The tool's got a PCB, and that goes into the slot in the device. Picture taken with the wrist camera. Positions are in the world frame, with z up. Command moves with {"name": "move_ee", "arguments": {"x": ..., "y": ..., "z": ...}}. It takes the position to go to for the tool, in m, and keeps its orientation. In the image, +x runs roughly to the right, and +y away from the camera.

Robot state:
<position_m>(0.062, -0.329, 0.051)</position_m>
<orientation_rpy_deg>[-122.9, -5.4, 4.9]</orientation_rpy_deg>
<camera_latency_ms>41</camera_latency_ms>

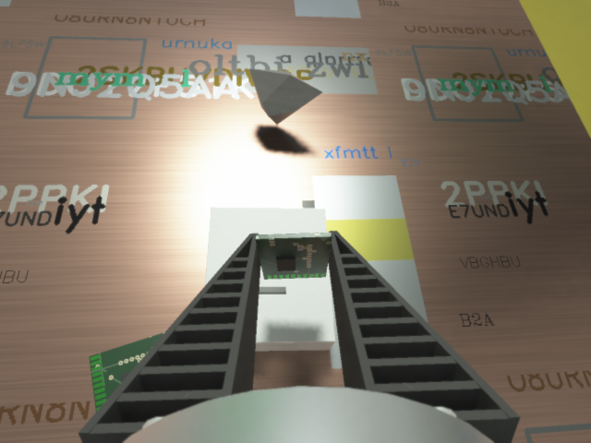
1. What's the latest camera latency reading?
41 ms

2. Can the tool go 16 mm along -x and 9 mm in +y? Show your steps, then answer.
Now at (0.062, -0.329, 0.051)
Move by (-0.016, 0.009, 0.000)
x: 0.062 - 0.016 = 0.046
y: -0.329 + 0.009 = -0.320
z: 0.051 + 0.000 = 0.051
Final answer: {"name": "move_ee", "arguments": {"x": 0.046, "y": -0.320, "z": 0.051}}

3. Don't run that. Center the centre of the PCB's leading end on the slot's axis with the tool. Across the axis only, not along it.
{"name": "move_ee", "arguments": {"x": 0.049, "y": -0.329, "z": 0.051}}
